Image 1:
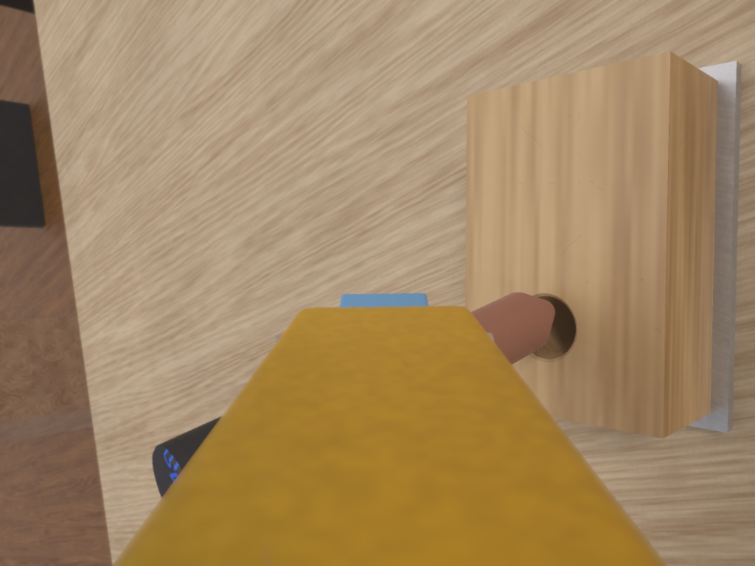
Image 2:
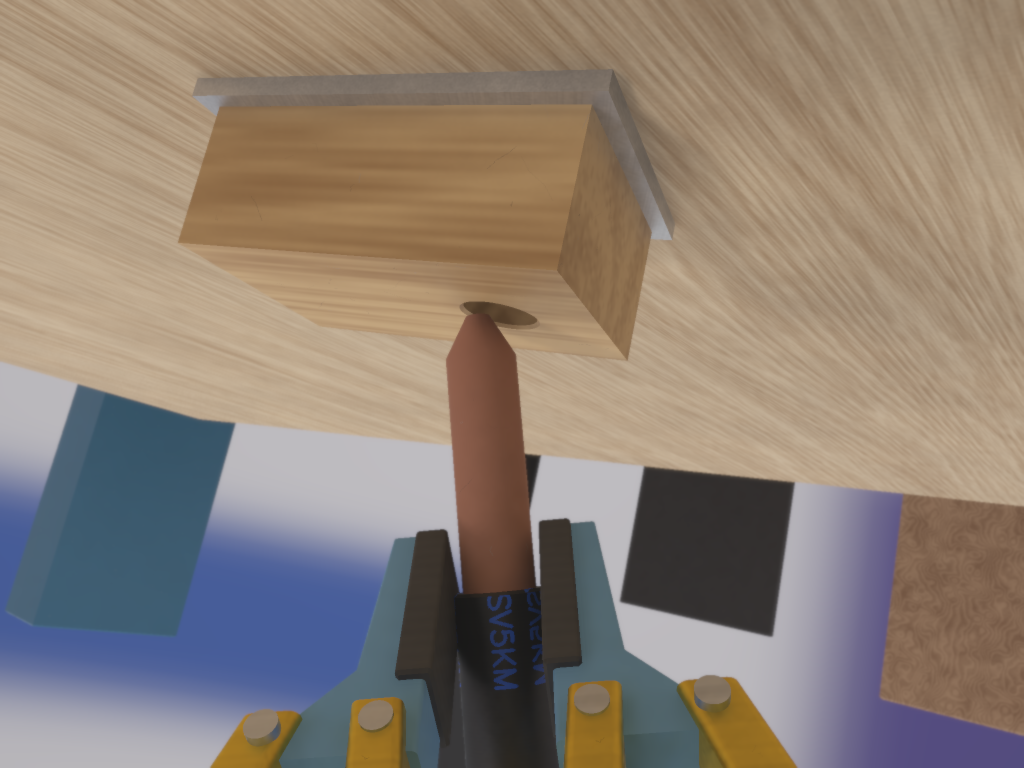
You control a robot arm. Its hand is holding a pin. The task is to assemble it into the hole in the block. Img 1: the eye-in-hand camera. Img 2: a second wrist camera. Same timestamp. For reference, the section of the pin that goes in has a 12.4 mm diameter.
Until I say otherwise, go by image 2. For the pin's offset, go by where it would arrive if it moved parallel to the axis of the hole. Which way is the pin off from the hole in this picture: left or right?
left
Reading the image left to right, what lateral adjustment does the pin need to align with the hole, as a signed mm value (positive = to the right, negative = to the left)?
+4 mm
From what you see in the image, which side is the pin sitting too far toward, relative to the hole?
The left
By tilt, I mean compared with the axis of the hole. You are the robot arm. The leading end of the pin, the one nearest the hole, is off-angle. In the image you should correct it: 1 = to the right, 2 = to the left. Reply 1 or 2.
1
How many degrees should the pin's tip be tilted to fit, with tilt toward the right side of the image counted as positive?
16.8°
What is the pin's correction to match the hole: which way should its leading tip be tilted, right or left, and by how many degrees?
Right, 16.8 degrees
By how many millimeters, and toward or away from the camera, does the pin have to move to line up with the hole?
1 mm toward the camera.
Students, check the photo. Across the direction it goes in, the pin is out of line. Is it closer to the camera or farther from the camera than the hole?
Farther
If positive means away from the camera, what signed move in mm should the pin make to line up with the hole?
-1 mm
